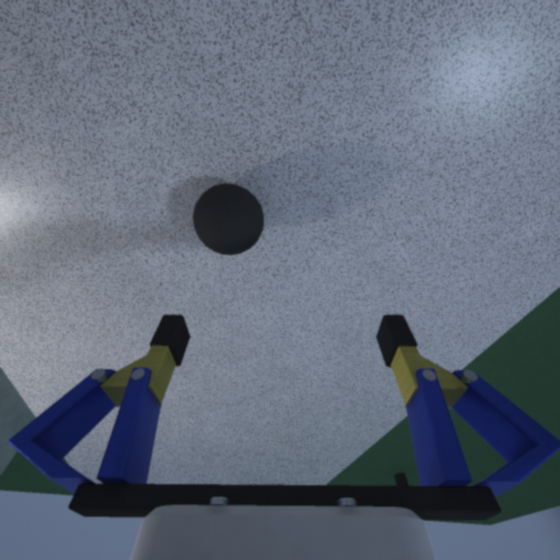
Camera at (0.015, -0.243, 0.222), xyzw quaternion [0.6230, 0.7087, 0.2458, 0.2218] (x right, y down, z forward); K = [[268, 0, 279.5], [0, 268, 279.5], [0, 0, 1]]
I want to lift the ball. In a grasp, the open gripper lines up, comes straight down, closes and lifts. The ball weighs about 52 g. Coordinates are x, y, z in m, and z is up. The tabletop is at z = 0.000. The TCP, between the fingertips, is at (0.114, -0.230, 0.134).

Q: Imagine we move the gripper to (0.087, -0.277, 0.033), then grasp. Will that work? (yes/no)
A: no

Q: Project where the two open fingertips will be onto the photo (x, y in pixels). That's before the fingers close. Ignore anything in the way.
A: (155, 187) and (287, 187)

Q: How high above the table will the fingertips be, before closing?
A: 0.033 m
